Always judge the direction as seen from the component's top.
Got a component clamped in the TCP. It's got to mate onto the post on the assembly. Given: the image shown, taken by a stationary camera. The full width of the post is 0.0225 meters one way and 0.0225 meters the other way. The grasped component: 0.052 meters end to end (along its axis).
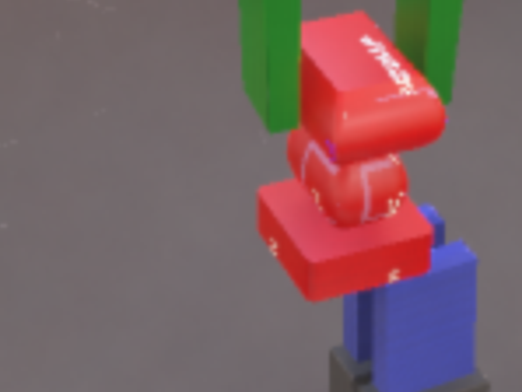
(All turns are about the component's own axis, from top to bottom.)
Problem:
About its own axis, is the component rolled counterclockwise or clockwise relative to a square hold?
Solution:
counterclockwise
